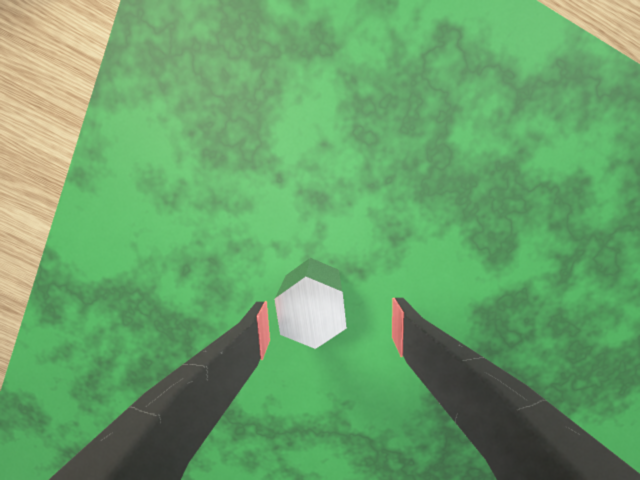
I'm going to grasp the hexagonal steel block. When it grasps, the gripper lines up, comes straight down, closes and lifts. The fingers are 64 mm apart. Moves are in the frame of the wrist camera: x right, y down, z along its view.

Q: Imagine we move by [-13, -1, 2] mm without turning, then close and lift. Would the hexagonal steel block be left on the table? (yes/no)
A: yes

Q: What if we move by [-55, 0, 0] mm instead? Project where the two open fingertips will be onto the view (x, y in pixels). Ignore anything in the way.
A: [162, 321] and [284, 317]

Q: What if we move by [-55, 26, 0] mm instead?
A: [162, 370] and [284, 368]
